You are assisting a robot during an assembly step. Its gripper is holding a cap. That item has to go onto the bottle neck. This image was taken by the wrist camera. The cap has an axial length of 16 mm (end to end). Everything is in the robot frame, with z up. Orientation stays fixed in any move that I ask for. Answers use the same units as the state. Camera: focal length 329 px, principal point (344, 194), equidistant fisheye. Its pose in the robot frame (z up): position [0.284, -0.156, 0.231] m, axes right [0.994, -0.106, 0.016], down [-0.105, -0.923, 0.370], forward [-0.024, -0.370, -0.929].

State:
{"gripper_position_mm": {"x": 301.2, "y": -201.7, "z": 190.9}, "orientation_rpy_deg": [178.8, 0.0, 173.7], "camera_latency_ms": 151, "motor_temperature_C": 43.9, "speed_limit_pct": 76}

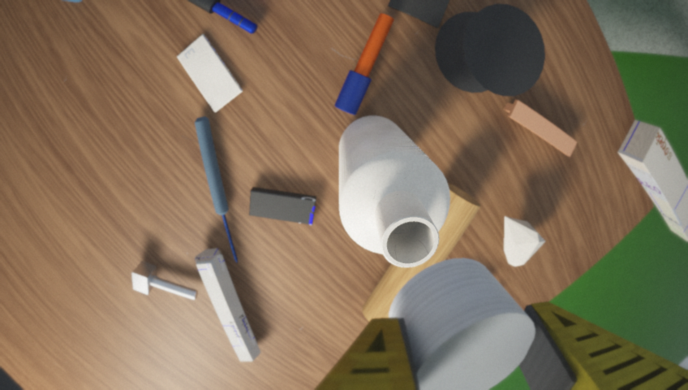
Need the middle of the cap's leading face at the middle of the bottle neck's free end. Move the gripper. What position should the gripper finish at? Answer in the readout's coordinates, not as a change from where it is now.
{"x": 300.6, "y": -205.2, "z": 159.2}
